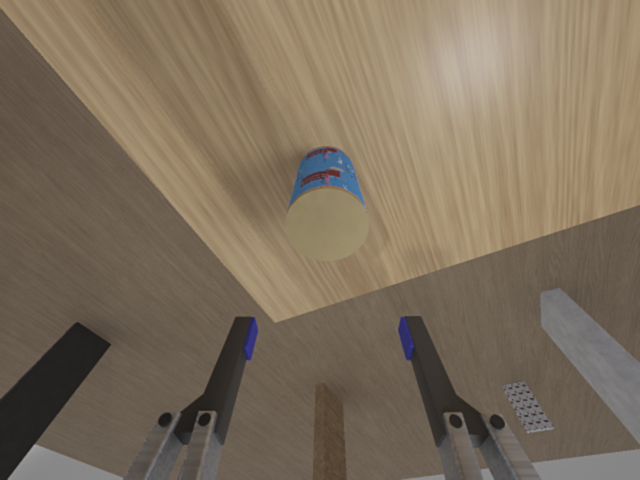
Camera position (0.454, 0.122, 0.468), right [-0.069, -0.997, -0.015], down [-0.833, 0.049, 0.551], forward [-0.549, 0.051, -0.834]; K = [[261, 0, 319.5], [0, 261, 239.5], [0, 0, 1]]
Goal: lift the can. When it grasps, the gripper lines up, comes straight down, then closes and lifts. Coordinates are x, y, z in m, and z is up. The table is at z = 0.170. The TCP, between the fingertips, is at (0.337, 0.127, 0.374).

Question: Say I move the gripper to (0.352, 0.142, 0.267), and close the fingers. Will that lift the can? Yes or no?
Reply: No
